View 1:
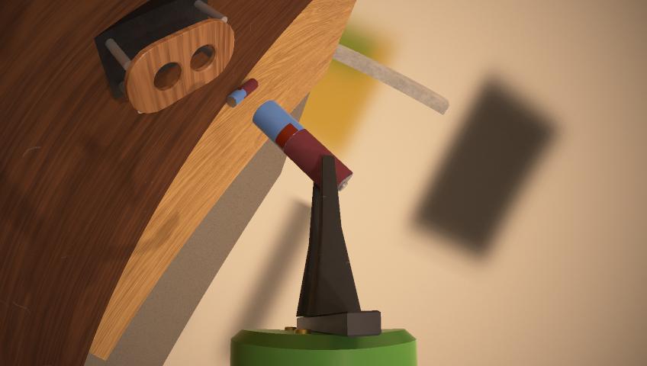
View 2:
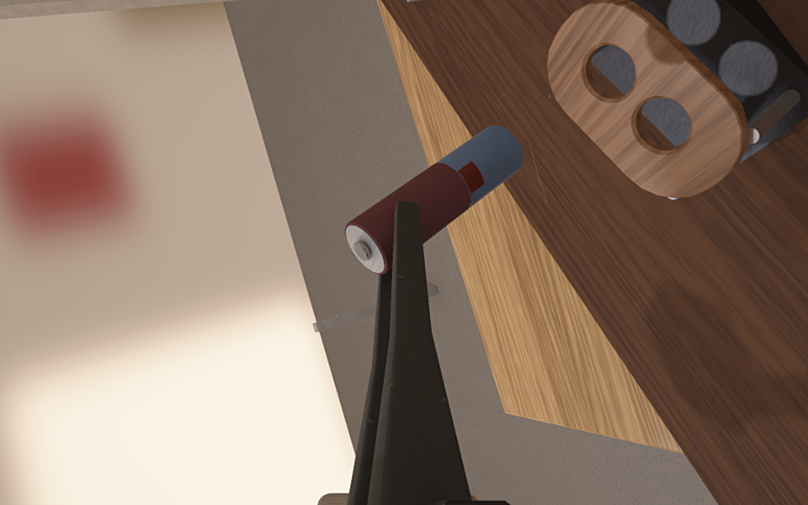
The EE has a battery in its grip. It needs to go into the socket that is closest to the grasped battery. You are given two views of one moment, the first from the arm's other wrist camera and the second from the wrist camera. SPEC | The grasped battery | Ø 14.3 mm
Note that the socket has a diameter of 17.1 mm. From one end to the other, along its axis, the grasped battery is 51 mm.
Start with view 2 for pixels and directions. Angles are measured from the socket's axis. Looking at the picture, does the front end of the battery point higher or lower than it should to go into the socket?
higher
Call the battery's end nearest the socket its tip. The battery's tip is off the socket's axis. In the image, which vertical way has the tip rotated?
Up
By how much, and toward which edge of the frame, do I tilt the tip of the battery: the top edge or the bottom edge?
2.1° toward the bottom edge
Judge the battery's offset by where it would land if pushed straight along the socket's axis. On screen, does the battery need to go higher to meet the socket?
Yes
